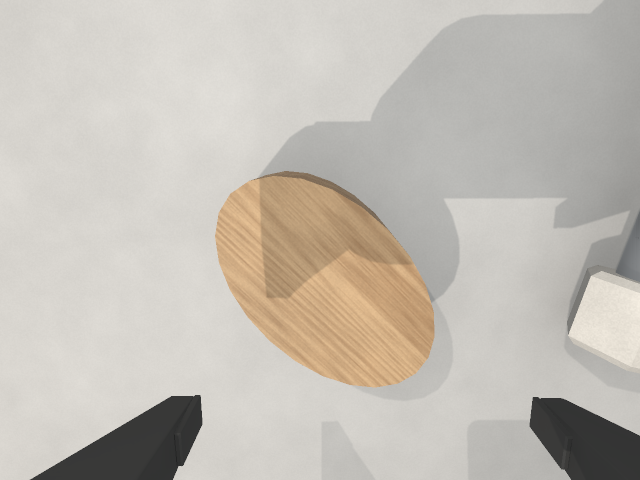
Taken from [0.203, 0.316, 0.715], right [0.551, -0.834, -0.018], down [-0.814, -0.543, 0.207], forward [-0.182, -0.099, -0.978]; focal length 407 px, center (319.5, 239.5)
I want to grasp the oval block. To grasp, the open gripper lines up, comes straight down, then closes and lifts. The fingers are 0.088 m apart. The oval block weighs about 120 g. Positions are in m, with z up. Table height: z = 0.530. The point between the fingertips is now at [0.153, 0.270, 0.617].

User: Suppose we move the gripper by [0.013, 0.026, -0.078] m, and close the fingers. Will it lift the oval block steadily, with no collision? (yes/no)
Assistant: yes
